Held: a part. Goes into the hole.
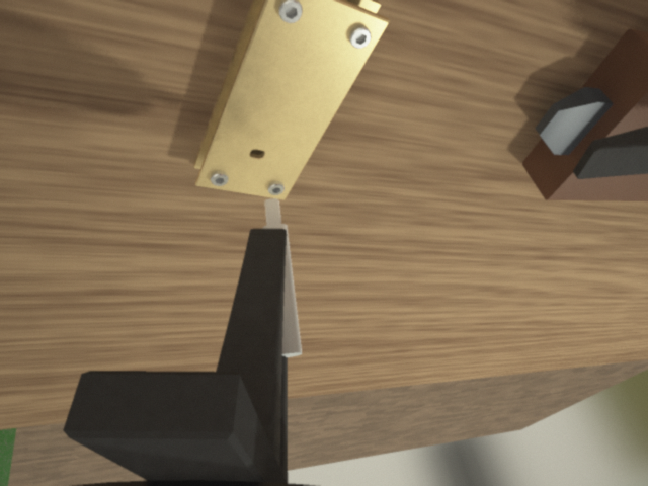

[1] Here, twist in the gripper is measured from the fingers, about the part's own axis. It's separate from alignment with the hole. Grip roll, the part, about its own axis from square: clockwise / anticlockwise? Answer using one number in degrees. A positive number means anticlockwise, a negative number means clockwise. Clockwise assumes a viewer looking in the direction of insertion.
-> 0

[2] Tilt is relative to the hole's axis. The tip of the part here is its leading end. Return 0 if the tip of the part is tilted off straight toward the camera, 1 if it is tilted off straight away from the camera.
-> 0

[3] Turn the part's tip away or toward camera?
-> away

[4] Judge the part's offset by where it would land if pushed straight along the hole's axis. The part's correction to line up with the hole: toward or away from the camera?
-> Toward

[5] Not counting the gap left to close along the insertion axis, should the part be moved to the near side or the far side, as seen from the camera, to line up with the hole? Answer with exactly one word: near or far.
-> near

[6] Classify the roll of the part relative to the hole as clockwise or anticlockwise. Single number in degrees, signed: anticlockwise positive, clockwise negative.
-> 27

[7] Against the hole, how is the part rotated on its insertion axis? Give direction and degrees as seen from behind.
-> Anticlockwise 27°

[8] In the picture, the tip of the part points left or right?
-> right

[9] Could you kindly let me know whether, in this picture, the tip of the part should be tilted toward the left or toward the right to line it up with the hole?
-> The tip should be tilted toward the left.

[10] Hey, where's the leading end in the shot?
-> (271, 201)

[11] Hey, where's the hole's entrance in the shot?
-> (257, 154)

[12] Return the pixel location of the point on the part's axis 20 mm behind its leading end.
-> (279, 269)

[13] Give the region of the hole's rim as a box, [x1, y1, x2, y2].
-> [249, 149, 264, 158]

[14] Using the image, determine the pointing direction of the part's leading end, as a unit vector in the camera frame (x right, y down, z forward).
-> [-0.14, -0.89, 0.44]

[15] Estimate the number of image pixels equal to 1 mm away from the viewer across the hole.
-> 2.6

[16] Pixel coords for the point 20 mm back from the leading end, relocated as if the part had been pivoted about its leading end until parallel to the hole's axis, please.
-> (284, 262)

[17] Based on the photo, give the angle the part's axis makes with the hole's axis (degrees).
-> 10
